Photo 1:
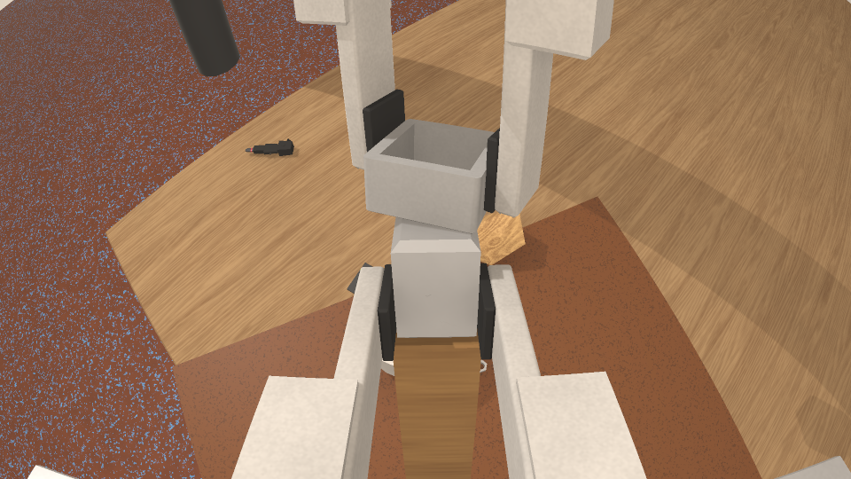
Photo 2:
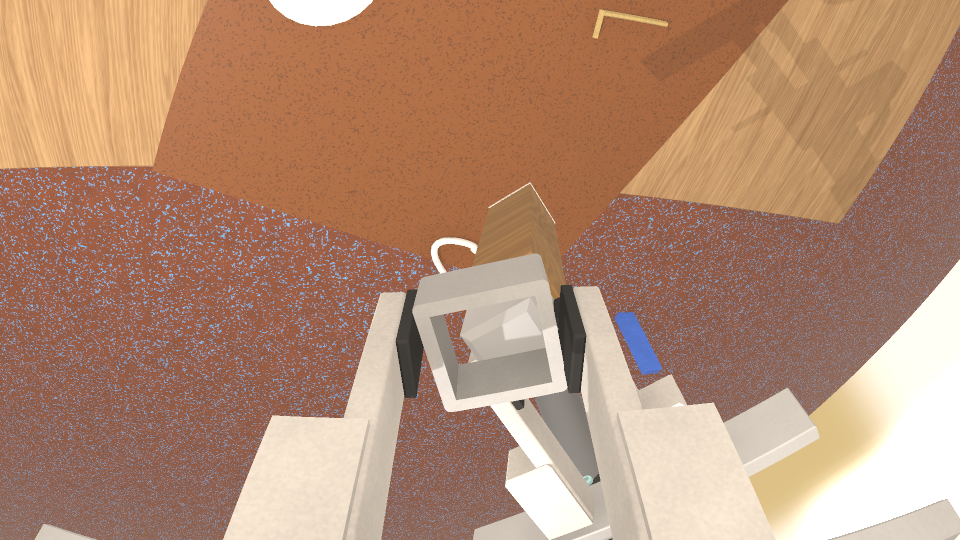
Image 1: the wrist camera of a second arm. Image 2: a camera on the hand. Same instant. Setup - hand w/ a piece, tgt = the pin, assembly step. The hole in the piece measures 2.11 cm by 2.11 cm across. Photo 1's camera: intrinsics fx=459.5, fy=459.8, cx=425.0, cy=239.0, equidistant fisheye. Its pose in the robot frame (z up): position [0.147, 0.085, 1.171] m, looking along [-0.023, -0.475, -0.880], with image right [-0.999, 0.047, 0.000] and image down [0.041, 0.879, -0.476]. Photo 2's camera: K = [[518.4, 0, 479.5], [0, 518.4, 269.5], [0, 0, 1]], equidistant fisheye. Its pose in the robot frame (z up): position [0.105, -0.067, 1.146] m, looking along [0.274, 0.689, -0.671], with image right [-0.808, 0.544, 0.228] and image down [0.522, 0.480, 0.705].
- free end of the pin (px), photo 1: [435, 222]
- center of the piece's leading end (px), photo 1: [437, 195]
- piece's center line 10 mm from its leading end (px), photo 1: [438, 159]
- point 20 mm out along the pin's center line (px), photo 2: [512, 400]
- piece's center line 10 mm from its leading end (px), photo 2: [493, 341]
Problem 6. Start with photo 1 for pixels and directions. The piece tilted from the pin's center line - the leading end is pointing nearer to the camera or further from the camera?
further
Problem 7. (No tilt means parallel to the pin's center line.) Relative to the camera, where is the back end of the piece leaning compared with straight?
Toward the camera
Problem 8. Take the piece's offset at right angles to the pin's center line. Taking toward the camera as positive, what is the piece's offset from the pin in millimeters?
-11.1 mm
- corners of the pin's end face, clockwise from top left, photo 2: [470, 341], [526, 311], [559, 361], [504, 389]
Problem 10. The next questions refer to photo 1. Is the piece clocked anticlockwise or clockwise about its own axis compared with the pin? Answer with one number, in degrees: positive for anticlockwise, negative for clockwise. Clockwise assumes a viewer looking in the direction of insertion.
-20
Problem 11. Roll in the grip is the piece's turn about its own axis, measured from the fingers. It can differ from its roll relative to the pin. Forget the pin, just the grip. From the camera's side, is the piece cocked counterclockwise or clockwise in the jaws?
counterclockwise
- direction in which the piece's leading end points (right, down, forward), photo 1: [-0.02, 0.82, 0.57]
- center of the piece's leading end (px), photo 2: [492, 318]
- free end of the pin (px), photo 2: [515, 352]
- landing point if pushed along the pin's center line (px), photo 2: [492, 314]
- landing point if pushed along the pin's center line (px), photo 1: [437, 202]
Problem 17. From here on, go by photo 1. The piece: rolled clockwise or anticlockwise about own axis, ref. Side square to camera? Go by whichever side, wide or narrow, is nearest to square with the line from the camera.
clockwise
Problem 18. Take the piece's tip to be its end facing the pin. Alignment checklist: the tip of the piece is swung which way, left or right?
left
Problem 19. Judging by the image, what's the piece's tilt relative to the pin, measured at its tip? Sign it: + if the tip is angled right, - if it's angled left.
-3°
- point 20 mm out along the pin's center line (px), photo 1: [433, 140]
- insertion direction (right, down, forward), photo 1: [0.02, 0.86, 0.50]
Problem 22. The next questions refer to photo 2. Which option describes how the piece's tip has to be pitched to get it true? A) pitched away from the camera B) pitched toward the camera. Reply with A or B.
A
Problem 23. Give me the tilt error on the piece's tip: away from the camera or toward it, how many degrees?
Toward the camera, 2°
